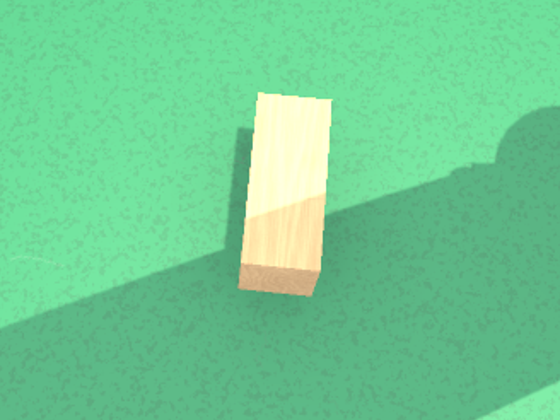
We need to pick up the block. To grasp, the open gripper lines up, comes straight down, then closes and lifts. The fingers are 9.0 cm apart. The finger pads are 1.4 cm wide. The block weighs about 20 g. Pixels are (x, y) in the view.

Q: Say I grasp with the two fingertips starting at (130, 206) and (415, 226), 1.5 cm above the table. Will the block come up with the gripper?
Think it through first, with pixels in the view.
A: Way in: clear.
The fingers overlap it by 1.0 cm from their tips.
Width at the pads: 2.4 cm
Once gripped, the pads press on it head-on.
Weight: about 20 g
Center of mass: (284, 194), 0.9 cm horizontally from the middle of where it's gripped
The pads can hold that.
Answer: Yes
